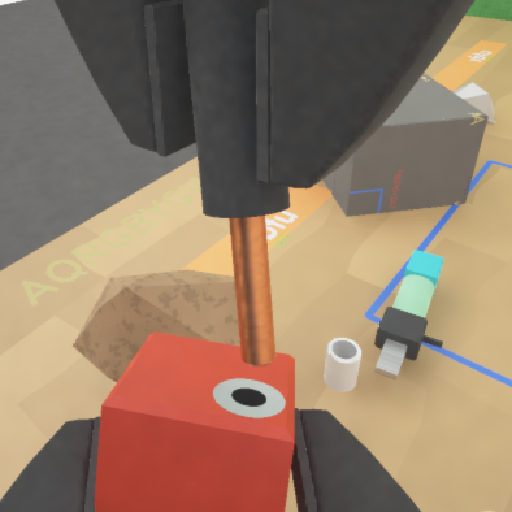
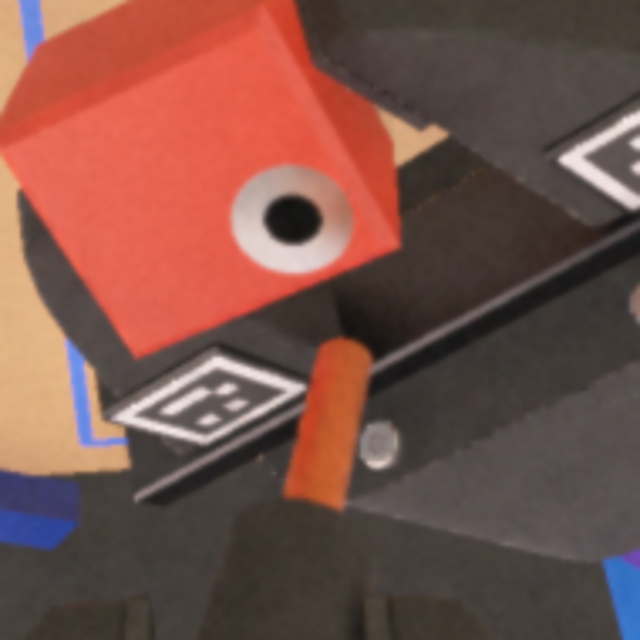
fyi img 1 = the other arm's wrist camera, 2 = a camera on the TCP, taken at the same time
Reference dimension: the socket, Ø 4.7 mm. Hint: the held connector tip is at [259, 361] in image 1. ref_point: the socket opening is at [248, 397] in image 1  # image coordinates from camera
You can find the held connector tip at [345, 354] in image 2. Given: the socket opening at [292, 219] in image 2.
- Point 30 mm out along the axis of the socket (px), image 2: [272, 482]
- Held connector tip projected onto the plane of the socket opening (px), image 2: [346, 289]
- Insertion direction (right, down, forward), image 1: [-0.10, 0.98, 0.16]
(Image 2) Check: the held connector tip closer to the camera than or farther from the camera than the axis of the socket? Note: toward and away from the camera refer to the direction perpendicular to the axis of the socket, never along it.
Farther
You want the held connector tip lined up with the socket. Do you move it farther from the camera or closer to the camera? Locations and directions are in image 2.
Closer
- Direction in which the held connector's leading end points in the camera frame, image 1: [0.10, 0.98, 0.17]
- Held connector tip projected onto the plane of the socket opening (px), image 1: [250, 430]
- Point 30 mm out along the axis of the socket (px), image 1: [275, 171]
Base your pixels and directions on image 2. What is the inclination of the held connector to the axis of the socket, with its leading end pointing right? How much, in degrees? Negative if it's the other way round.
+8
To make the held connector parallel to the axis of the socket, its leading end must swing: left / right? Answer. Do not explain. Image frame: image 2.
Left
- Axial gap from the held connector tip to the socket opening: 8.7 mm
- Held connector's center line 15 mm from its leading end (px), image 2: [310, 513]
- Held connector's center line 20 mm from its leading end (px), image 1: [244, 190]
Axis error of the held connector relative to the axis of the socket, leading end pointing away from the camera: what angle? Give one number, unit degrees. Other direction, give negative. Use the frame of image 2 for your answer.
-7
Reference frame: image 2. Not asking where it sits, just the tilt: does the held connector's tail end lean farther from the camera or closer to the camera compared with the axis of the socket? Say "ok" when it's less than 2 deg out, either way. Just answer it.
Farther
